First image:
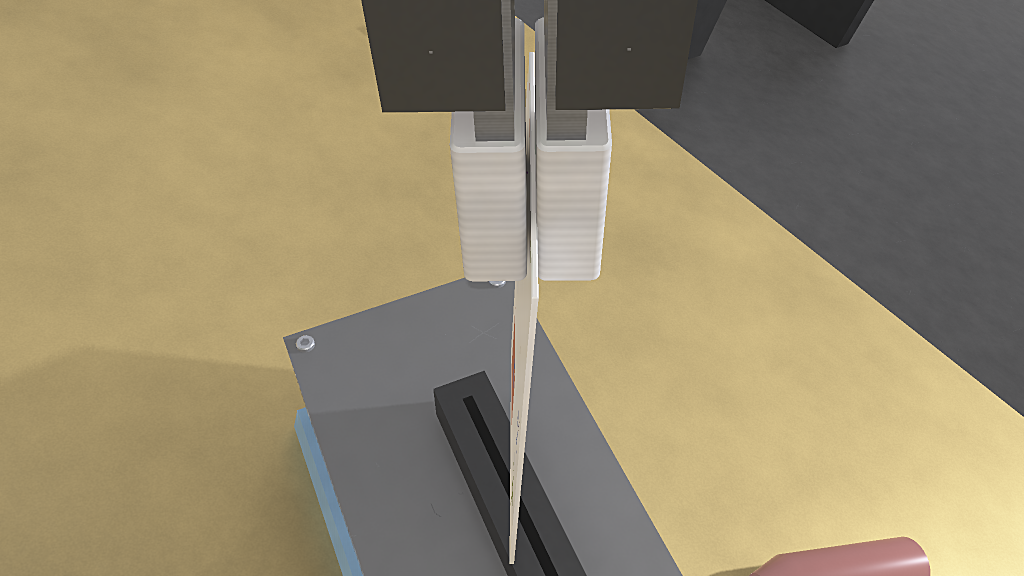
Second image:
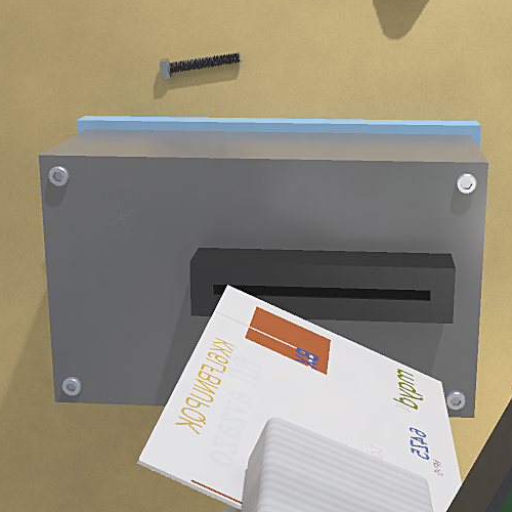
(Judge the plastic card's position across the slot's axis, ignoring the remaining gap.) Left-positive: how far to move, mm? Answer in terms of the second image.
4.4 mm

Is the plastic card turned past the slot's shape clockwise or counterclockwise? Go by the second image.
clockwise

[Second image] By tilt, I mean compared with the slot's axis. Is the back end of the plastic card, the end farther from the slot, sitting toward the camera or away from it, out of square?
Toward the camera

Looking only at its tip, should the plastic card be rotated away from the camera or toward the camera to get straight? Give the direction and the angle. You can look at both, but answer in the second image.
Toward the camera, 2°

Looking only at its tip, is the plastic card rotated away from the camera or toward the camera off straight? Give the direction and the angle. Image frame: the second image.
Away from the camera, 2°
